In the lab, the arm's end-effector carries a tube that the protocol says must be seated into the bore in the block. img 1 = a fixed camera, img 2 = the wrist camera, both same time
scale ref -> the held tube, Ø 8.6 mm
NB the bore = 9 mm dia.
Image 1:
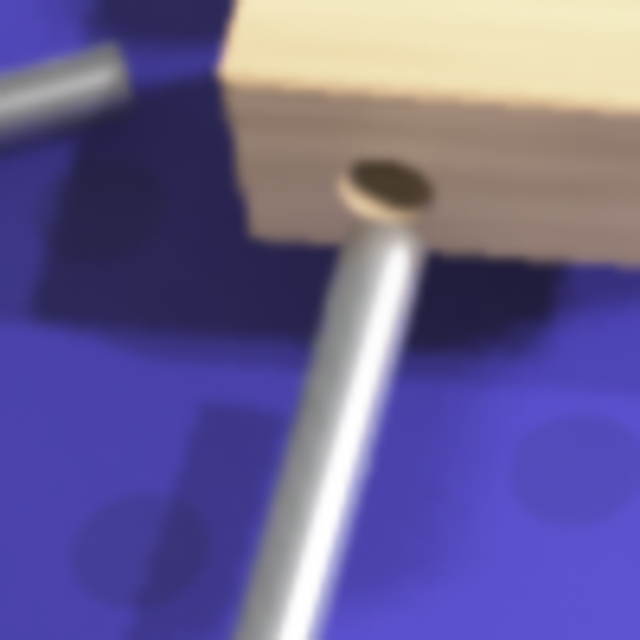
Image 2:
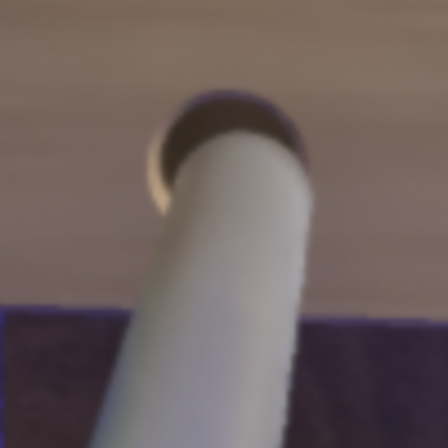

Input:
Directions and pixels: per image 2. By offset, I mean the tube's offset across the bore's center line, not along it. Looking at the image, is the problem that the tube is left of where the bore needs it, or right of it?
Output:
It's right of it.
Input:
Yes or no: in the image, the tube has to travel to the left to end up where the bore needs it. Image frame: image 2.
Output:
Yes
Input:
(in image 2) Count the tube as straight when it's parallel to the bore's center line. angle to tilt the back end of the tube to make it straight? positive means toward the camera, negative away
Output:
-2°
